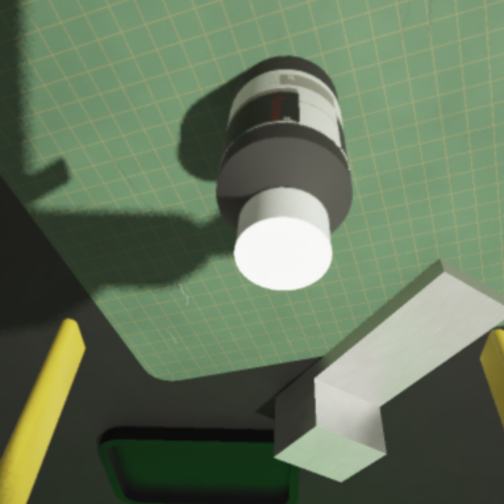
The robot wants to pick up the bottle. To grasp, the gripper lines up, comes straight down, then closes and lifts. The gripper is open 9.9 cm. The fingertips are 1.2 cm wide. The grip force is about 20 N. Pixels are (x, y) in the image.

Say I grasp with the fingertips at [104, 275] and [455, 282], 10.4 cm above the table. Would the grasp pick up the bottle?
No.
